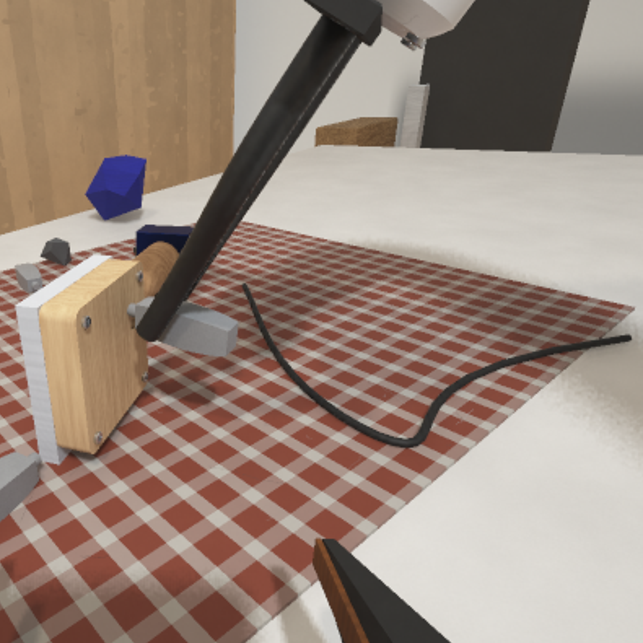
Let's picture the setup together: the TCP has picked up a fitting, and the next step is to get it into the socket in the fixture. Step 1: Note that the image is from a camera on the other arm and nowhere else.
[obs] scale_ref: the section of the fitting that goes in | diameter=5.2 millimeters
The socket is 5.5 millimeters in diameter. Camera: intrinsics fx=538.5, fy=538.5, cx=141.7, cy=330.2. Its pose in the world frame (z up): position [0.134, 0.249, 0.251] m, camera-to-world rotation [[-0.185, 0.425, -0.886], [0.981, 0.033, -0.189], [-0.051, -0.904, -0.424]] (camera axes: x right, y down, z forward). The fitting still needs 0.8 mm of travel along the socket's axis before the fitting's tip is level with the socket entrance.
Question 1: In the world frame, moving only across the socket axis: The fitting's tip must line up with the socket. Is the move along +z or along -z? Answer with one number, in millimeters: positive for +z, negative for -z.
-7.5
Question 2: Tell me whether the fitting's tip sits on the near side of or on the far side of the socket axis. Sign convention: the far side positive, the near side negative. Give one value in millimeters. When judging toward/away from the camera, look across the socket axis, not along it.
-6.6
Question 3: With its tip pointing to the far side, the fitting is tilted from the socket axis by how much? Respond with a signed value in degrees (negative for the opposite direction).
7.6
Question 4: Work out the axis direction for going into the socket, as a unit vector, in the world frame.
[-0.20, -0.98, 0.00]
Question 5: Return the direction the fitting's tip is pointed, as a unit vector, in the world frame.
[-0.38, -0.92, 0.08]
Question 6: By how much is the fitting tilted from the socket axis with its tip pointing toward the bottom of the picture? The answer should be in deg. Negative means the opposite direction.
-8.7
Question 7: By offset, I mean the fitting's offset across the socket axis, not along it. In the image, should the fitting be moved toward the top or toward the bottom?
Bottom
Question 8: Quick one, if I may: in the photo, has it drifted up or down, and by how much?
Up, 5.2 mm
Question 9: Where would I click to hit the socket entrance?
(133, 323)
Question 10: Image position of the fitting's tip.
(130, 309)
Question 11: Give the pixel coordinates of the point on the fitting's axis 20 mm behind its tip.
(175, 322)
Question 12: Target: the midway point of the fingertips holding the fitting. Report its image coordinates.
(155, 324)
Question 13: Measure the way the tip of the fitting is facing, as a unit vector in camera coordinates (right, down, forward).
[-0.84, -0.26, 0.47]
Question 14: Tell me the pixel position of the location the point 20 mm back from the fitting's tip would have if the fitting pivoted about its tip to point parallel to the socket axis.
(179, 315)
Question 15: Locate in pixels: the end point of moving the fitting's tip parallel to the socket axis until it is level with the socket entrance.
(128, 309)
